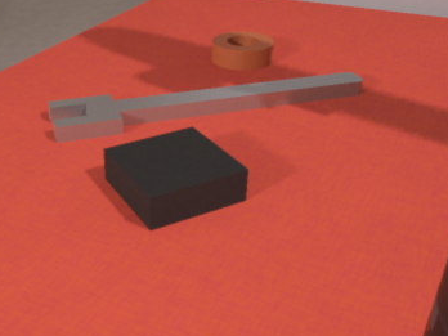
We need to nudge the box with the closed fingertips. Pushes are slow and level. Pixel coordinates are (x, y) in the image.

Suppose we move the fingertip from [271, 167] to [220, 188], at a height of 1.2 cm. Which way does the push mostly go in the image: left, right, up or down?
left

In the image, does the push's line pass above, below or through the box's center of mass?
Below it

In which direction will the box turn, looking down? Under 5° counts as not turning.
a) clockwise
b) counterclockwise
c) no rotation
a
